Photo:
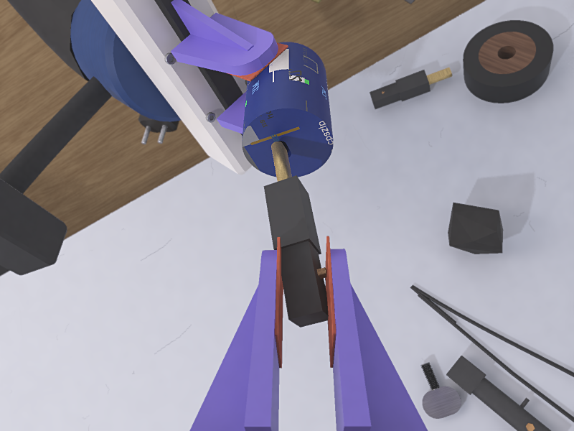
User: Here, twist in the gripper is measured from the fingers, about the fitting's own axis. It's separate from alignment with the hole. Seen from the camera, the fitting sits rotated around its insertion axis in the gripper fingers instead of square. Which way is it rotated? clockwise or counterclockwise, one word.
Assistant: counterclockwise

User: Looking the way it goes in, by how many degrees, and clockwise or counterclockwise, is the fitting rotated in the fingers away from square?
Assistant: It's rotated 17.4° counterclockwise away from square.

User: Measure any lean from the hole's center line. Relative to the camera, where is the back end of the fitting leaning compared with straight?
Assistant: Away from the camera

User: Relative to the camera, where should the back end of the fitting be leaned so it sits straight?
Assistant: Toward the camera

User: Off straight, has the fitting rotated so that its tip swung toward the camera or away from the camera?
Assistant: Toward the camera

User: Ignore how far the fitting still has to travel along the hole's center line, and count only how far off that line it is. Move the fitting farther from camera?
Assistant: Yes

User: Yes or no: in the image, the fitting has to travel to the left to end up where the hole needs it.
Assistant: No

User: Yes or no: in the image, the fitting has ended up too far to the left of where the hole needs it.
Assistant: Yes

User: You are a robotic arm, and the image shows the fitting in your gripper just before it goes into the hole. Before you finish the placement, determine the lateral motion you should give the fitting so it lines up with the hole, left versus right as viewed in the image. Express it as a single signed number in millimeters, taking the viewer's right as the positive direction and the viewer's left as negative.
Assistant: +1.2 mm

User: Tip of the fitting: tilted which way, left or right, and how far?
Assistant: 8.8° to the left
